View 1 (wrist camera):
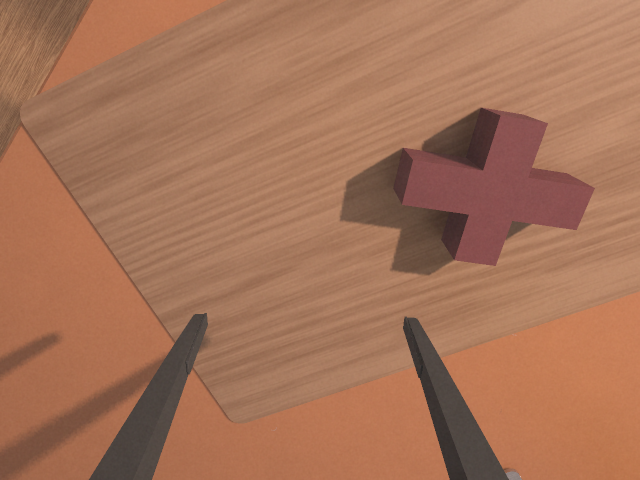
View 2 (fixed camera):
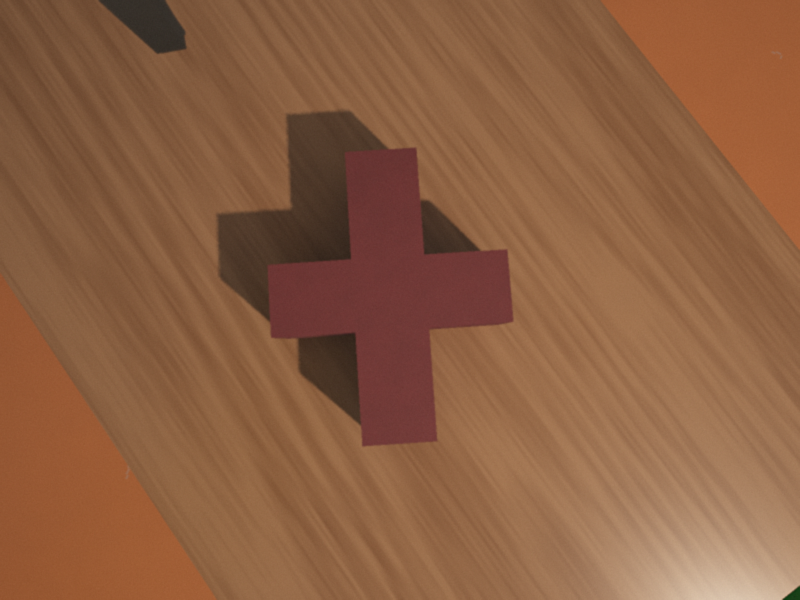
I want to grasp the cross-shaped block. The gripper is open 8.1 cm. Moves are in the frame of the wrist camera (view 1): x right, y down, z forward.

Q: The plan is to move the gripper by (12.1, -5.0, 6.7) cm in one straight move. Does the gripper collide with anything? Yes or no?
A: Yes

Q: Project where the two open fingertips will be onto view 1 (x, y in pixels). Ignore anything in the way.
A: (451, 208) and (592, 211)

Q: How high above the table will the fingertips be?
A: 1.0 cm

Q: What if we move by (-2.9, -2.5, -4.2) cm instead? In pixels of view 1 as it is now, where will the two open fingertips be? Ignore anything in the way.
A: (81, 263) and (339, 268)

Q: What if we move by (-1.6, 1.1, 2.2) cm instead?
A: (185, 333) and (360, 336)

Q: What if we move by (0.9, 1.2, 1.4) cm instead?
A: (235, 339) and (416, 342)
